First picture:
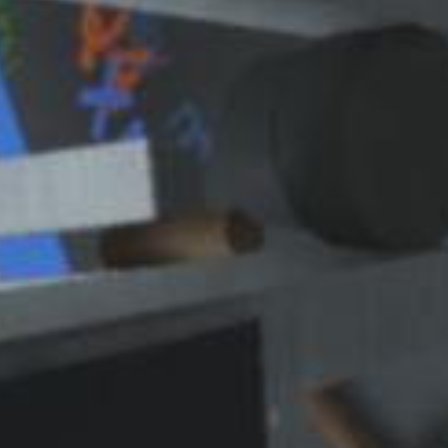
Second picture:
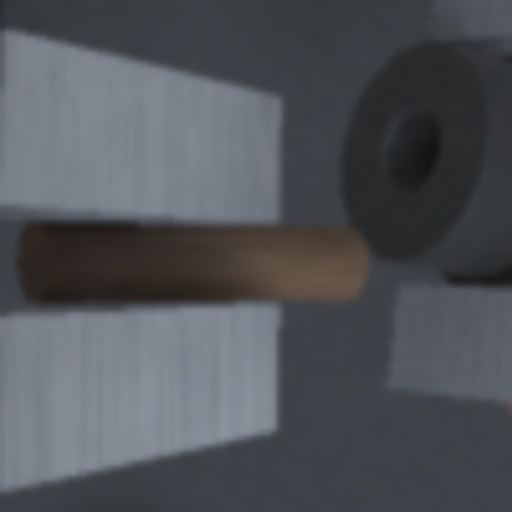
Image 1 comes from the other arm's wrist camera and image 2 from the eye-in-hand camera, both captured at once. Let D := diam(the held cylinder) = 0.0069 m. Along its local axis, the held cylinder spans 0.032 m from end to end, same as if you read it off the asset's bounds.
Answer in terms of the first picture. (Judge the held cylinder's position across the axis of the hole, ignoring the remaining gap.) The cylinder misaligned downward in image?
Yes

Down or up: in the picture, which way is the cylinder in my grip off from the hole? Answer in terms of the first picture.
down

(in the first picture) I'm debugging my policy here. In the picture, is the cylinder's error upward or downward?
Downward

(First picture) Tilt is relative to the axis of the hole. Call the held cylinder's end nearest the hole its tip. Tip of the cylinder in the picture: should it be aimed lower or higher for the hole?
lower

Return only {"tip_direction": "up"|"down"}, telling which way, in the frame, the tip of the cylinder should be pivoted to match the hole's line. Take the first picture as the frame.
{"tip_direction": "down"}

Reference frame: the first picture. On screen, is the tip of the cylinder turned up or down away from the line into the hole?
up
